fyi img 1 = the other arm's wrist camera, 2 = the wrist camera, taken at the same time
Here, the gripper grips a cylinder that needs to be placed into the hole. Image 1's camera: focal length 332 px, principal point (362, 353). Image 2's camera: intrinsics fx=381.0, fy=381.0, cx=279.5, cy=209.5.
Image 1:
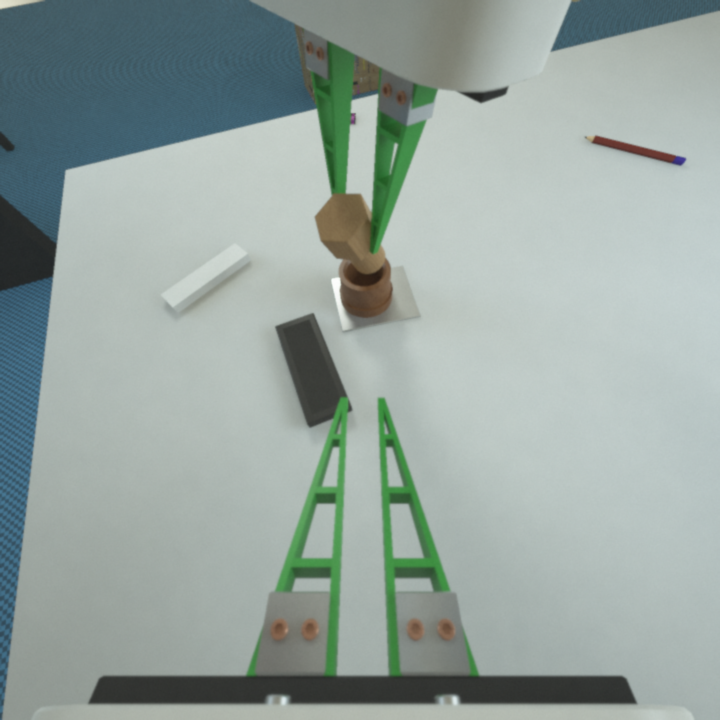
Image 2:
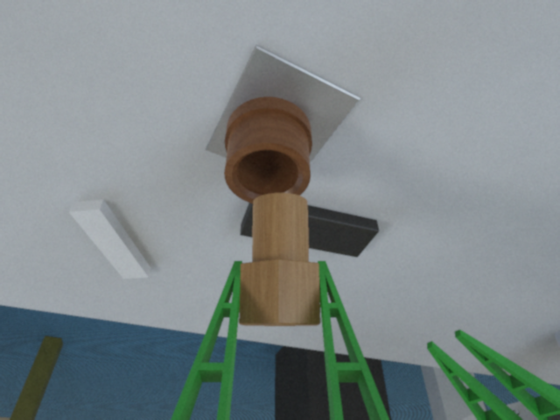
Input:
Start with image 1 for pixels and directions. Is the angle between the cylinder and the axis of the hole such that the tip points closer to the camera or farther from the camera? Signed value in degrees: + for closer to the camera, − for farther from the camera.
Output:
-15
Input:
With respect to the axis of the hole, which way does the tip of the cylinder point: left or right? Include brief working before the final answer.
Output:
Tip at (369, 258)
50 mm back along its center line: (340, 218)
If it were straight, that would be at (367, 196)
The difference has a component of 27.0 px left
At about 1.74 px/mm, that's 27.0 / 1.74 = 15.5 mm
Its tail end leans asin(15.5 / 50) = 18° that way, so its tip points right
=> right
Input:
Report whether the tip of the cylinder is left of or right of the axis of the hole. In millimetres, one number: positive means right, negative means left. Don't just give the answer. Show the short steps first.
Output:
Tip at (369, 258), hole at (364, 269)
Gap along the axis ≈ 16.5 mm
Pushed straight in, it lands at (370, 274)
Its miss has a component of 5.3 px right
Scale that way ≈ 1.32 px/mm
Offset = 5.3 / 1.32 = 4.0 mm
=> 4.0
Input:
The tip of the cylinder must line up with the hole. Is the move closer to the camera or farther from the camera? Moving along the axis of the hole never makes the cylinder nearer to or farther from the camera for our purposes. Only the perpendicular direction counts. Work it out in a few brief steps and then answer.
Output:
Image 1: tip at (369, 258), hole at (364, 269)
Image 2: tip at (280, 202), hole at (267, 177)
Let g be the gap along the axis, d the offset away from image 1's camera, and s the offset to the right in image 1
s ≈ 4.0 mm
In image 1 it looks 7.7 mm out along the axis: 0.67 g + 0.74 d - 0.01 s = 7.7
In image 2 it looks 10.9 mm out along the axis: 0.69 g - 0.42 d - 0.59 s = 10.9
Solving: g = 16.5 mm, d = -4.5 mm
=> farther
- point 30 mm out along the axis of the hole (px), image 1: (362, 239)
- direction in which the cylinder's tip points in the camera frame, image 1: [0.35, 0.20, 0.92]
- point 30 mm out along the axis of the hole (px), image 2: (266, 227)
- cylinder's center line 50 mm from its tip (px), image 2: (280, 322)
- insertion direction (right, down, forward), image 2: [0.00, -0.75, 0.66]
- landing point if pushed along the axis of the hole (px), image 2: (280, 176)
